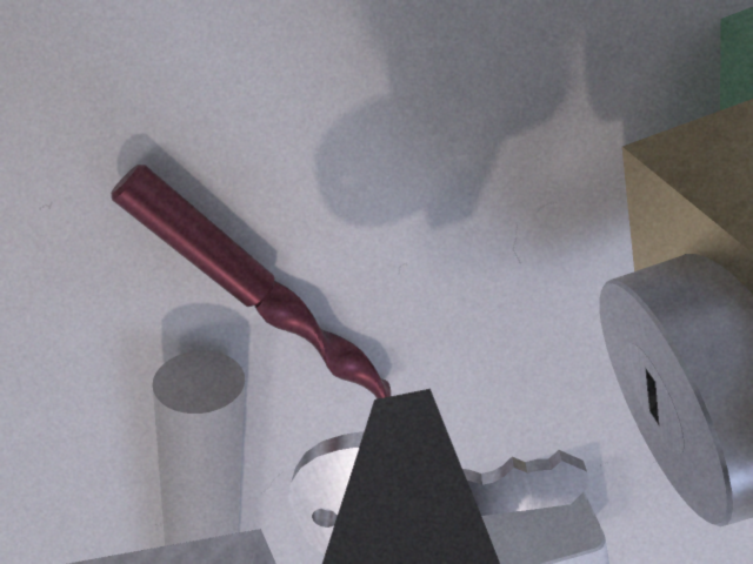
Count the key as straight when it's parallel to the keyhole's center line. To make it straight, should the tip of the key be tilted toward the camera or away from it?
The tip should be tilted 2.7° away from the camera.

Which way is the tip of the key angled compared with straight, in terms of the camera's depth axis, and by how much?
Toward the camera, 2.7°

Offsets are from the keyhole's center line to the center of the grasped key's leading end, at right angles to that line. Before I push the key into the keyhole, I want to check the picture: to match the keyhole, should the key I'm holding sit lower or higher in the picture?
higher

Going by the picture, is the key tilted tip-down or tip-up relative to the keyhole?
tip-down

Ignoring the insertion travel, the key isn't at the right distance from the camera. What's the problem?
It's too far from the camera.
